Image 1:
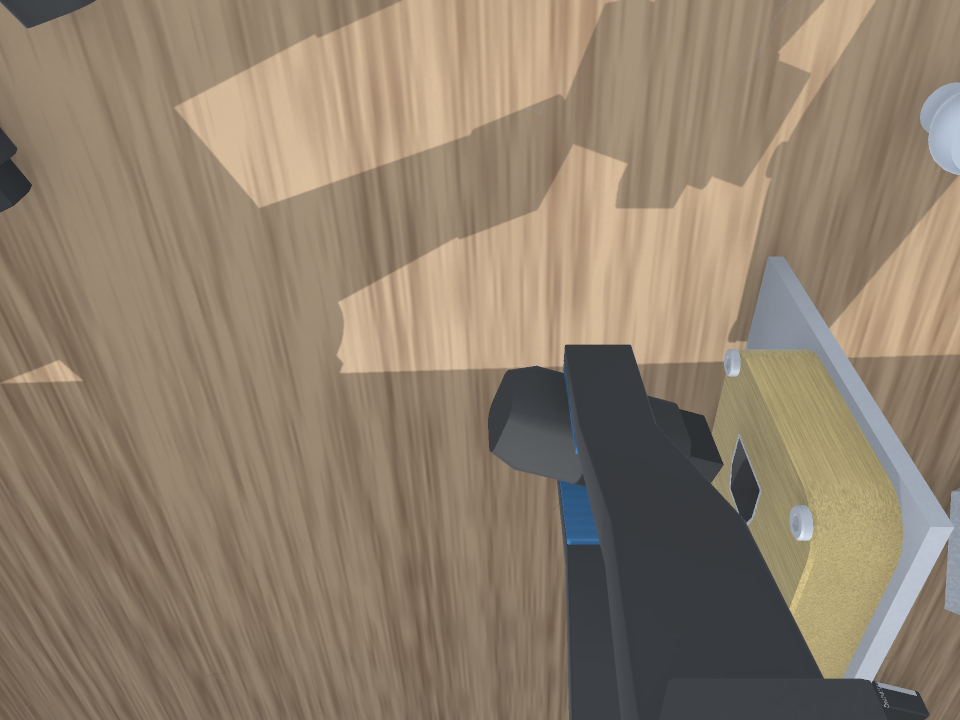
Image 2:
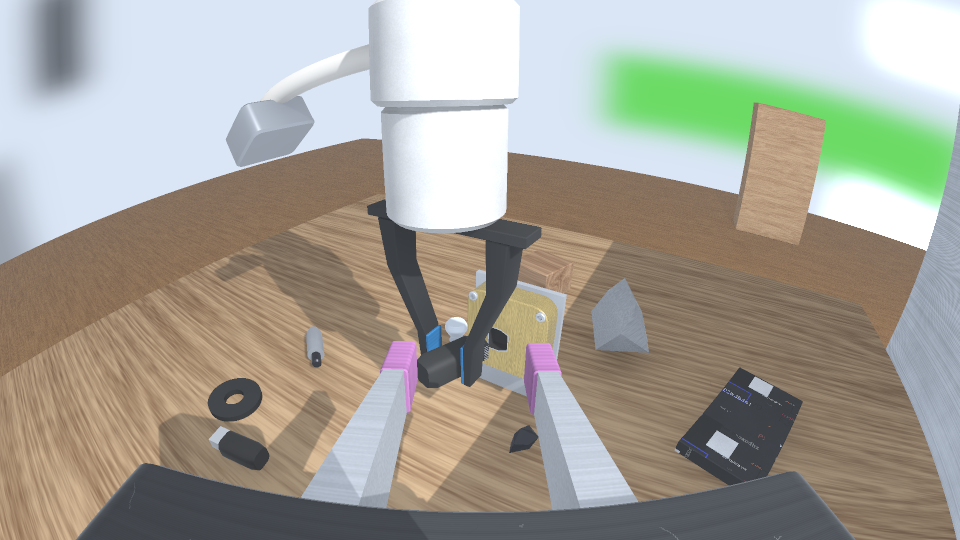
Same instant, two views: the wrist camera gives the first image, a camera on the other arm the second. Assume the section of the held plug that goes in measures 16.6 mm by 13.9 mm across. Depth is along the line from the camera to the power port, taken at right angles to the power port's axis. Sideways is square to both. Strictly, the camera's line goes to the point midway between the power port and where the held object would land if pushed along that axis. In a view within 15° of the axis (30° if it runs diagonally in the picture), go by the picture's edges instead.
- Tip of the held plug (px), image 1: (699,461)
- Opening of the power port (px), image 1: (742,485)
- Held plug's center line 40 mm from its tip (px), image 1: (537,420)
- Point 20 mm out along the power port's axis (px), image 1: (657,485)
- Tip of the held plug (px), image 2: (482,346)
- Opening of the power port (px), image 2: (497,340)
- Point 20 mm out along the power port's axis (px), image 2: (483,355)
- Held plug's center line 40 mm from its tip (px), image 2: (433,369)
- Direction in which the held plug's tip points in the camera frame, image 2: [0.76, -0.26, 0.59]
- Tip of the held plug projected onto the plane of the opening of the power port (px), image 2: (490,339)
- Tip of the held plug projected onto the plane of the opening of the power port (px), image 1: (746,461)
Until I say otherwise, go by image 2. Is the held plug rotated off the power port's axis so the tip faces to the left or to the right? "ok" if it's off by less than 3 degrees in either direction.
Right
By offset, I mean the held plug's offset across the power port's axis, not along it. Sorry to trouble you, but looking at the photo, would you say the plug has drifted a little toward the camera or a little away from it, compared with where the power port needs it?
away
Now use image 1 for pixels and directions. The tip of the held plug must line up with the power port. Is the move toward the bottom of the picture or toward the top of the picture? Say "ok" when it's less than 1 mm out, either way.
Down
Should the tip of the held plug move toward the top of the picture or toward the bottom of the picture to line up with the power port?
Down
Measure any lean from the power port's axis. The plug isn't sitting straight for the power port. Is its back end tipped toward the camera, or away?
Toward
